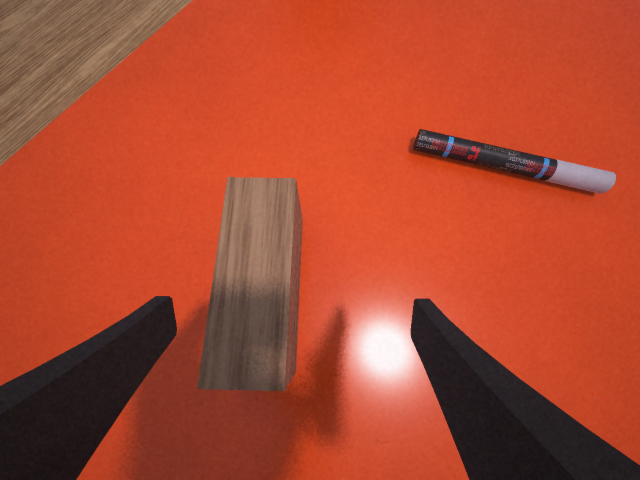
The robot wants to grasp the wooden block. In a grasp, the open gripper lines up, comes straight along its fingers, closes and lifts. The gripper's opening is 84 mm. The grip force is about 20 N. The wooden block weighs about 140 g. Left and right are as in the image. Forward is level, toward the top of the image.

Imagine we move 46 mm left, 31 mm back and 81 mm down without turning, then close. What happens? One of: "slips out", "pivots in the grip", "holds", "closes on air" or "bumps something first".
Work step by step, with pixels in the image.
Open fingertips: (156, 377) and (298, 378)
Their height above the table: 9 mm
Way in: clear.
The fingers overlap it by 7 mm from their tips.
They meet a corner or a slope.
That's too steep for friction to hold.
Answer: slips out

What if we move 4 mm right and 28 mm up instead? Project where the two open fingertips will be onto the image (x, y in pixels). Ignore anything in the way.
(135, 307) and (459, 310)

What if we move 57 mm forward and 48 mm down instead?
(231, 217) and (376, 218)
